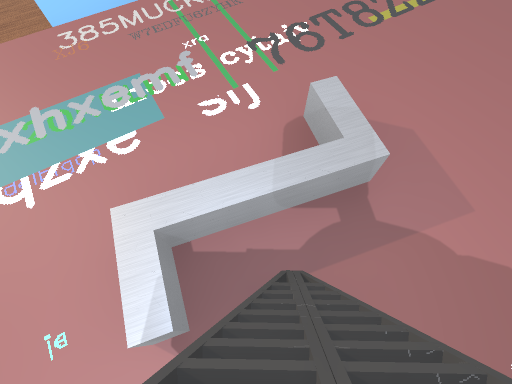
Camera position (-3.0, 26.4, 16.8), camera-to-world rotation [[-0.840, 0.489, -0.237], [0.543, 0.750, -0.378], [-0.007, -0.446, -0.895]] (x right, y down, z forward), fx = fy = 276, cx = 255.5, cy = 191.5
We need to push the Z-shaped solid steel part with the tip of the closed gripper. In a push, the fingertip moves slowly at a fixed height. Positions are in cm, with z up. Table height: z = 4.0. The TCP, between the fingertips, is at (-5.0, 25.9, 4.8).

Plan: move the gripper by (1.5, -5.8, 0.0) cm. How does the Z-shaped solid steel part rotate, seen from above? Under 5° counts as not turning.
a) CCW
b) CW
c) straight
b
